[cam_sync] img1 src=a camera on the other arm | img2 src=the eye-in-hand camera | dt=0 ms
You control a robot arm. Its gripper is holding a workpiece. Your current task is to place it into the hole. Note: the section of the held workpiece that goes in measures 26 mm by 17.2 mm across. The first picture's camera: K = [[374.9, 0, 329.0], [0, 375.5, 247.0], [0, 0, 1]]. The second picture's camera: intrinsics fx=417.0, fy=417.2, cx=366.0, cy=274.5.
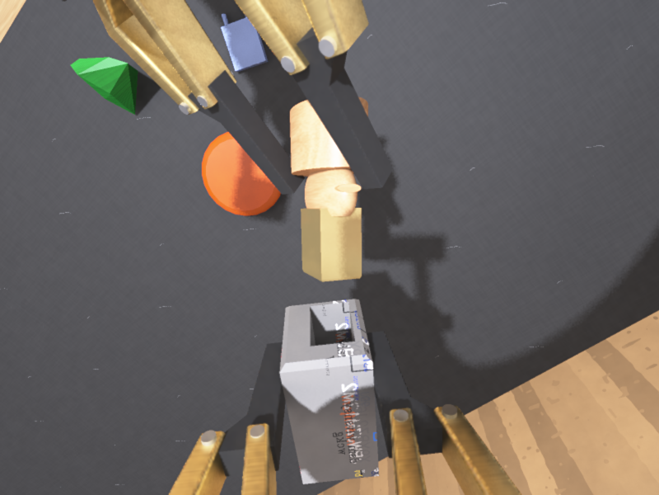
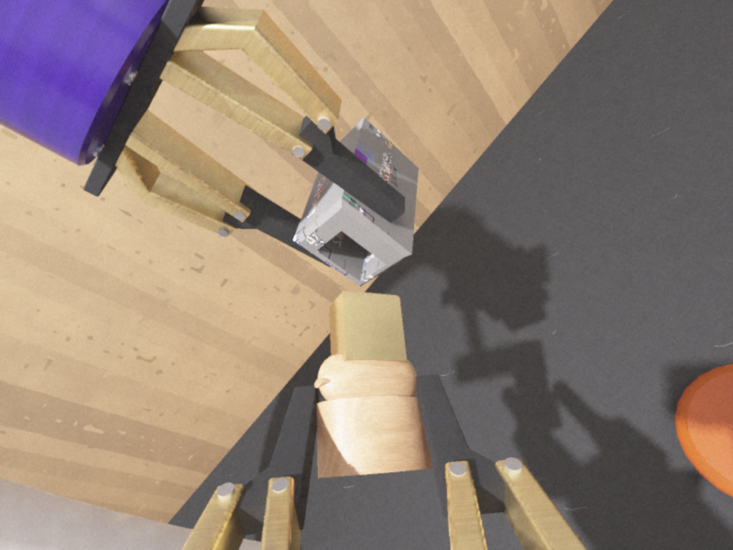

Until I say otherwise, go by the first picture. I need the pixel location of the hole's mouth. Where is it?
(330, 322)
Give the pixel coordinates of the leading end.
(330, 274)
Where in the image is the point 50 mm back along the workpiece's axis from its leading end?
(328, 155)
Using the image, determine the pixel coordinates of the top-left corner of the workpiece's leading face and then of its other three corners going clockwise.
(303, 271), (337, 269), (360, 278), (322, 281)
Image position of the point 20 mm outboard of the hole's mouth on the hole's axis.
(326, 281)
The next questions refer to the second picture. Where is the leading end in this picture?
(363, 300)
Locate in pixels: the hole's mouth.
(351, 257)
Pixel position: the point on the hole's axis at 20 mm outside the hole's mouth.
(343, 291)
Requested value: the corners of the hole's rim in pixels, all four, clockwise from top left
(316, 250), (341, 230), (386, 264), (360, 281)
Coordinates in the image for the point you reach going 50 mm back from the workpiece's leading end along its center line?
(373, 421)
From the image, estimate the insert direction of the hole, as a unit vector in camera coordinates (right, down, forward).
[0.13, -0.73, 0.67]
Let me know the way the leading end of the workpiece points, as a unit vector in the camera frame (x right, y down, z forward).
[-0.07, -0.90, 0.42]
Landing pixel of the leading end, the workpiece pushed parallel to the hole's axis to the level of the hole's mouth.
(368, 273)
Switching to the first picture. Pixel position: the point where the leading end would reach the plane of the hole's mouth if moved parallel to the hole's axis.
(333, 305)
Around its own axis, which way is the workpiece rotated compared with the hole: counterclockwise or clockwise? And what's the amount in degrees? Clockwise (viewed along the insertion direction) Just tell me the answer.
counterclockwise, 19 degrees
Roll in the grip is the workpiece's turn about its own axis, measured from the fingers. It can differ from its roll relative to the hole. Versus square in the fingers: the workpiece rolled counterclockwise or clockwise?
clockwise
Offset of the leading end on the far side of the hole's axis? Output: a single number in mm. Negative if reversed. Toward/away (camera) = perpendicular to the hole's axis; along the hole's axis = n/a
12
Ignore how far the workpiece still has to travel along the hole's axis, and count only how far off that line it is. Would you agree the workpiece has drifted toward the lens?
No
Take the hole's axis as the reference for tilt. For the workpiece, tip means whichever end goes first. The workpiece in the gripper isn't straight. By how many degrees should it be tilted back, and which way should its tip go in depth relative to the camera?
20°, tip away from the camera
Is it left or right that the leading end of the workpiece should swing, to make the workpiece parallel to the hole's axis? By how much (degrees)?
right, 5 degrees
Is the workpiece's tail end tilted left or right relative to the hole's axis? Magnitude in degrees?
right, 5 degrees
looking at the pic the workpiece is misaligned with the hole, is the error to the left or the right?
to the right
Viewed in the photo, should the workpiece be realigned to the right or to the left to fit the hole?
Left
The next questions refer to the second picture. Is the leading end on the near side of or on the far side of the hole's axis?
far side
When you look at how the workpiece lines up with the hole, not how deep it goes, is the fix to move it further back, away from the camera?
No
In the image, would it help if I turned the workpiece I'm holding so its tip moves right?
Yes
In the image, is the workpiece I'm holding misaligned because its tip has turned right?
No
